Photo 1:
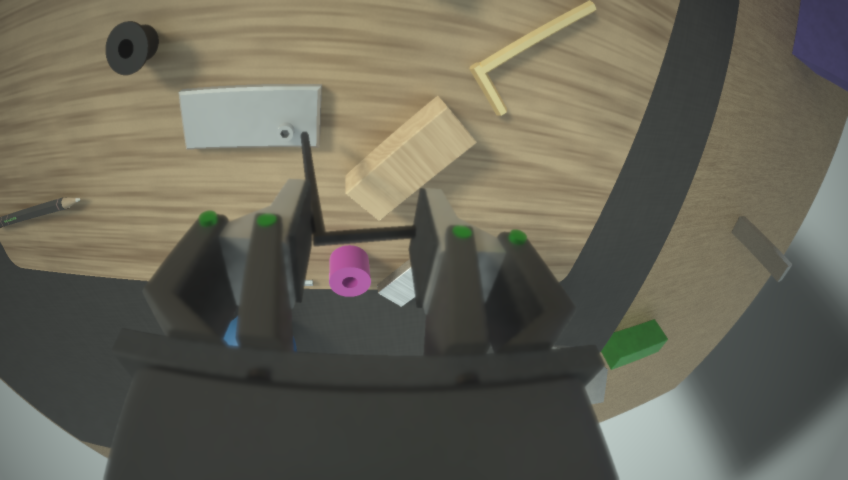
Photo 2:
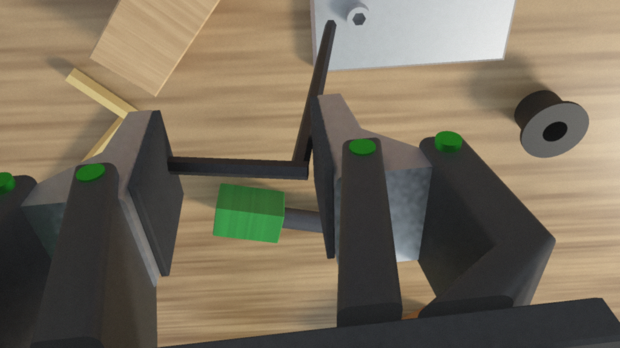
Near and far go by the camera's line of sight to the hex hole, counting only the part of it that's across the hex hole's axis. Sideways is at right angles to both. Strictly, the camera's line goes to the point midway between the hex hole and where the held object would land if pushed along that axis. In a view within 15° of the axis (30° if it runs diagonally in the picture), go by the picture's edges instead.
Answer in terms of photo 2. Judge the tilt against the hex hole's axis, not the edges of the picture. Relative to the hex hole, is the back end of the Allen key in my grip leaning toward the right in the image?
No

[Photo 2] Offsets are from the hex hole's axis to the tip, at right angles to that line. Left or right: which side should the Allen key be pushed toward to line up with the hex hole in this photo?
right

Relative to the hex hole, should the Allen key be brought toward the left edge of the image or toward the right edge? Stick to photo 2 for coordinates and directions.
It should be brought toward the right edge.

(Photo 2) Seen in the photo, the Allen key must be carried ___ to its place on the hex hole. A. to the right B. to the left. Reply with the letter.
A
